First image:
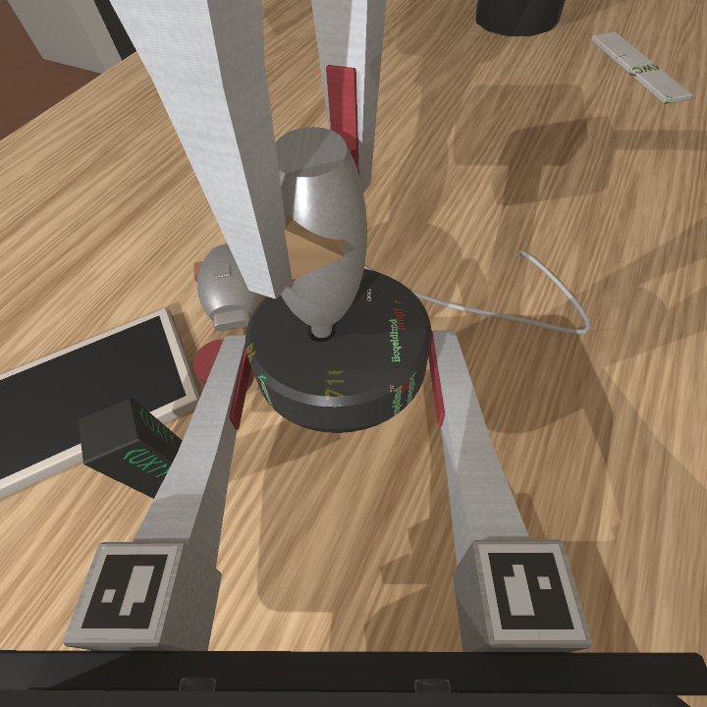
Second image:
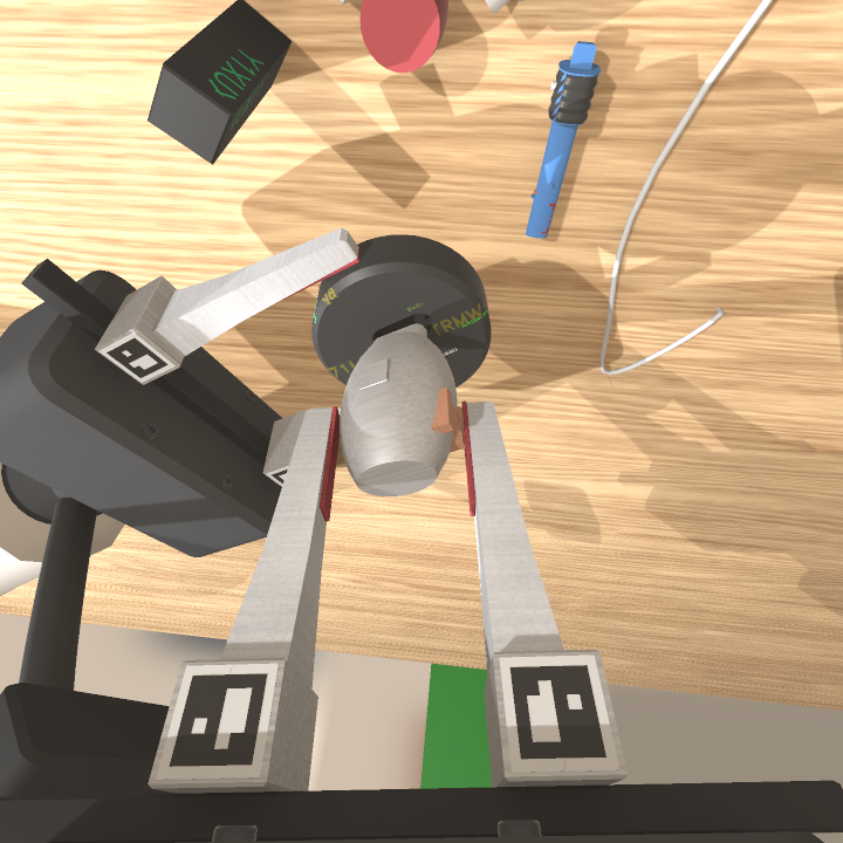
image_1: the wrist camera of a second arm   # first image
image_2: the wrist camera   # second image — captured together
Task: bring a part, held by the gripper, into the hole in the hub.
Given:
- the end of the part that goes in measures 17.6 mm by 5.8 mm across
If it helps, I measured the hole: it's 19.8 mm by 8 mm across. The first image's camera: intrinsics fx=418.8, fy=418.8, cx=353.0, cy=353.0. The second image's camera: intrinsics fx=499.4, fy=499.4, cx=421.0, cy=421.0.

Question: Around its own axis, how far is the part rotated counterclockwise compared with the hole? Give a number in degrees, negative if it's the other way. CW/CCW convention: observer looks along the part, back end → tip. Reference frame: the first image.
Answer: -2
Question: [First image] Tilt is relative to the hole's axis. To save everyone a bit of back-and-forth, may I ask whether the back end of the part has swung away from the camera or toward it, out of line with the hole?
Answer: Toward
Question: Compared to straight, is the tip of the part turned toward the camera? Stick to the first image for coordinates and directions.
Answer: No
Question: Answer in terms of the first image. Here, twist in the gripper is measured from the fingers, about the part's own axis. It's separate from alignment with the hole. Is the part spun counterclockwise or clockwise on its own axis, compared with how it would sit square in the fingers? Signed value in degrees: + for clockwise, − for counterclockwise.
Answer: -24
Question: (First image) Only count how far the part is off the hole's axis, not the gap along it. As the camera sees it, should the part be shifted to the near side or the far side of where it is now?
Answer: the far side
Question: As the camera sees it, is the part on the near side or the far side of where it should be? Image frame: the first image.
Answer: the near side
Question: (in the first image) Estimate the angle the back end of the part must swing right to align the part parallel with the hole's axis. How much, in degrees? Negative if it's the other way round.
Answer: -2
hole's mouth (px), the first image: (322, 316)
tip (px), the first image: (323, 316)
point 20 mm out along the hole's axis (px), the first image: (315, 263)
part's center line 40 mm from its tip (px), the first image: (312, 192)
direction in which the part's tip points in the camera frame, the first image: [0.00, 0.61, 0.79]
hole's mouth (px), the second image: (402, 331)
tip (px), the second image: (399, 337)
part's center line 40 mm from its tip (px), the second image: (396, 447)
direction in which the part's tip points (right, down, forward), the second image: [-0.01, -0.79, 0.61]
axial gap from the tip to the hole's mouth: 1.5 mm
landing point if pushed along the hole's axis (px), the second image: (399, 334)
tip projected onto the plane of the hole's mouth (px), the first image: (323, 319)
